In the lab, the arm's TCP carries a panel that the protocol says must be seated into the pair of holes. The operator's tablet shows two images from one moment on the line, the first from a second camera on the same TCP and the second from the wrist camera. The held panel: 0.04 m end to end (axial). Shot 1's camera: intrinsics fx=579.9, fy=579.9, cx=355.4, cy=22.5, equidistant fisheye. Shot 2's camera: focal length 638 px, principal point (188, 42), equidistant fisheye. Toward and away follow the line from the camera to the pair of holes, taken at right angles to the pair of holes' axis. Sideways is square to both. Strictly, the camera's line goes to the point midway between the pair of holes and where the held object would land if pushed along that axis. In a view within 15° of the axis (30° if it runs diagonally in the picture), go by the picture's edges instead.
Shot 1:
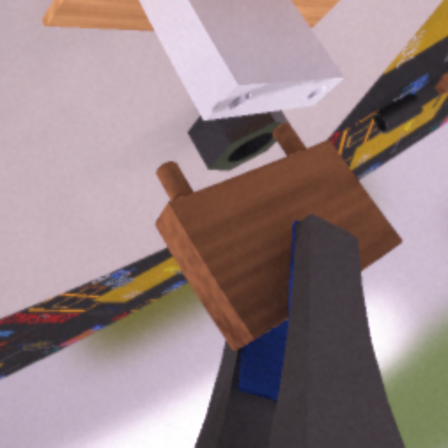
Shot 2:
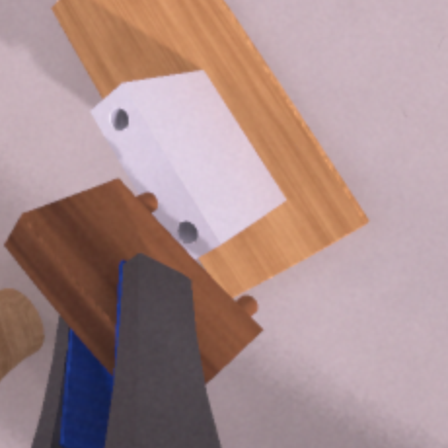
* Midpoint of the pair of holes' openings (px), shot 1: (281, 96)
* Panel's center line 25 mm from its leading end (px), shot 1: (287, 238)
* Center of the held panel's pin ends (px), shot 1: (226, 145)
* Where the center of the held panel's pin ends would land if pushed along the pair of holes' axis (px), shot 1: (210, 117)

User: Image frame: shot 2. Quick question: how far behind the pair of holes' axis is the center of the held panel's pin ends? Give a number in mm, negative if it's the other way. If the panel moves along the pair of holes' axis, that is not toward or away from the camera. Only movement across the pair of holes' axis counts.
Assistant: -7.8

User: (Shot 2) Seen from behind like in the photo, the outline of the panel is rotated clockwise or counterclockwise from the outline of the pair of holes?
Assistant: counterclockwise

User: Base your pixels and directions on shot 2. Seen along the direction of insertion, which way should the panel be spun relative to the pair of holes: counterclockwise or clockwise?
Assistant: It should be spun clockwise.
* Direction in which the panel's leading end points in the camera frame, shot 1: [-0.58, -0.74, 0.35]

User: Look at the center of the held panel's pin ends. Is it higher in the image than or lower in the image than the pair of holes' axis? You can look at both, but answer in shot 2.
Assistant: Lower

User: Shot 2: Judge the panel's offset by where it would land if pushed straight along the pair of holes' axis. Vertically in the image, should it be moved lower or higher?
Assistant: Higher
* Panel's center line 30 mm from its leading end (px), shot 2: (118, 302)
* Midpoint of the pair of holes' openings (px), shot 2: (152, 175)
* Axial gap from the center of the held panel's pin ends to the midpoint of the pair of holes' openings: 7.9 mm
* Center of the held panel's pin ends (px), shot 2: (198, 252)
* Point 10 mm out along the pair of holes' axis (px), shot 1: (302, 128)

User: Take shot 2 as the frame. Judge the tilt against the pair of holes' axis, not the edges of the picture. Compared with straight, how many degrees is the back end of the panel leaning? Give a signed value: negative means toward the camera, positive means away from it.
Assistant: +2.1°

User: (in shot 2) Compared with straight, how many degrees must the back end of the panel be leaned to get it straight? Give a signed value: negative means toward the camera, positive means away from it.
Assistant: -2.1°

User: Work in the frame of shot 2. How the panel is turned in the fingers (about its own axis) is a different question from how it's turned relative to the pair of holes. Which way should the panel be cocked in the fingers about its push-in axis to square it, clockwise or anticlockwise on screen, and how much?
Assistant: clockwise, 11.8°

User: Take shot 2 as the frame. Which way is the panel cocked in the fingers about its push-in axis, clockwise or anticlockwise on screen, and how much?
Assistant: anticlockwise, 11.8°
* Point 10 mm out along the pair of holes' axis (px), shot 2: (128, 184)
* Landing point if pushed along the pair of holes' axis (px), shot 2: (215, 241)

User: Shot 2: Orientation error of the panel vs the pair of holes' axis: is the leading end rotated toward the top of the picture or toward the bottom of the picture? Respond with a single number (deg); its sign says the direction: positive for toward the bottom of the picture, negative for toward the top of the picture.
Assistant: -0.5
